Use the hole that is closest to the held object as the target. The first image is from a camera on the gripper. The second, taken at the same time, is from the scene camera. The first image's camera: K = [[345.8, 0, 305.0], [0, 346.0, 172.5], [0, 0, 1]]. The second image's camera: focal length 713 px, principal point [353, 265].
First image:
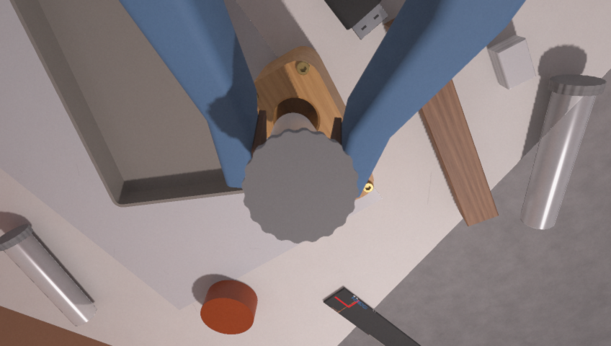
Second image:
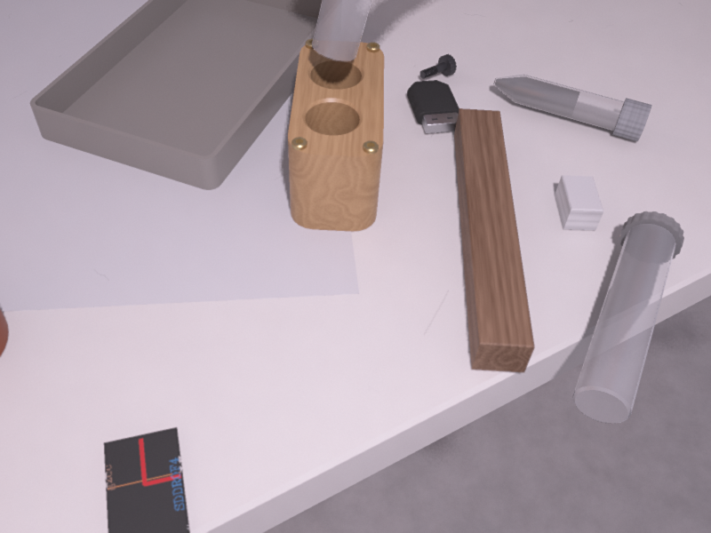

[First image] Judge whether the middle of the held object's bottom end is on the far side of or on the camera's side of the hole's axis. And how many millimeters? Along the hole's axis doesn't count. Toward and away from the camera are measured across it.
2.4 mm to the far side

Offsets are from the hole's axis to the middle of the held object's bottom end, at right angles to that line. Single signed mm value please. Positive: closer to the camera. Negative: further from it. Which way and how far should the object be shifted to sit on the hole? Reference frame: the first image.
2.4

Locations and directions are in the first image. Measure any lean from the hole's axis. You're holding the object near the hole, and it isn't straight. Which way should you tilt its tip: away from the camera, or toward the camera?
toward

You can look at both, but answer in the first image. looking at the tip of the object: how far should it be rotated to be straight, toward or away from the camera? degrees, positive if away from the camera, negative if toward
-16.0°

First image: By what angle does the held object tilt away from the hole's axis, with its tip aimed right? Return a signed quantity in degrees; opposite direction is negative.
-2.4

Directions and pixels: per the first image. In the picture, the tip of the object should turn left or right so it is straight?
right
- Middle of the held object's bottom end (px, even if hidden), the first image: [293, 133]
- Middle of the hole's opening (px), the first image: [295, 120]
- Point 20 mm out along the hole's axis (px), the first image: [292, 135]
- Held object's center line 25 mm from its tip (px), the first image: [294, 141]
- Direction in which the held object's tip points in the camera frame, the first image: [-0.05, -0.23, 0.97]
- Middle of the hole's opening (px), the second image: [336, 72]
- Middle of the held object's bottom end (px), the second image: [333, 52]
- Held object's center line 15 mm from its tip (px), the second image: [341, 20]
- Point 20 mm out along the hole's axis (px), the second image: [337, 34]
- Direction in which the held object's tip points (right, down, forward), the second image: [-0.26, 0.75, 0.61]
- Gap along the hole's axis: 12.3 mm
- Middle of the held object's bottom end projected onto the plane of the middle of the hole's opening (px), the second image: [333, 75]
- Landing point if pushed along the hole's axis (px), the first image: [294, 125]

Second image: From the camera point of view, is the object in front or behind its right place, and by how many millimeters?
In front, 2.0 mm

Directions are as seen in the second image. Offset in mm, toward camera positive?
2.0 mm
